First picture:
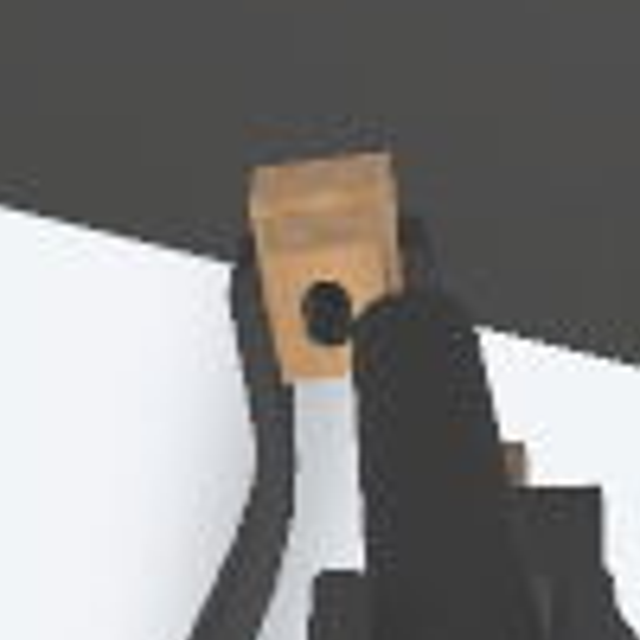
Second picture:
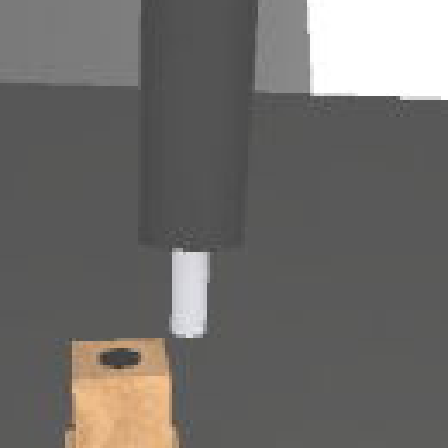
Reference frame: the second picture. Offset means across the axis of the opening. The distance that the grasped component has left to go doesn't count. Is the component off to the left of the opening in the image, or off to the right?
It's off to the right.
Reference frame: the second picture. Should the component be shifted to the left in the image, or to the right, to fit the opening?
It should be shifted to the left.
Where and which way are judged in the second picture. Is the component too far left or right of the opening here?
right
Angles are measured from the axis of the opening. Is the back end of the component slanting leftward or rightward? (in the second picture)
It slants rightward.
